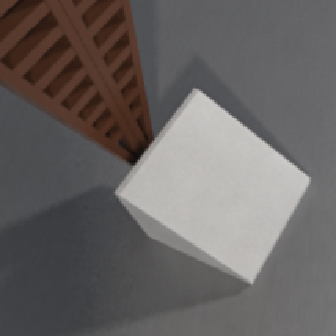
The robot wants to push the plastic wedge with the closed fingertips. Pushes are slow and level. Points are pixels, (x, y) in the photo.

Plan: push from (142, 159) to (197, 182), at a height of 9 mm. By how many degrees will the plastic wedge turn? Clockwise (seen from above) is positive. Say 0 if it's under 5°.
0
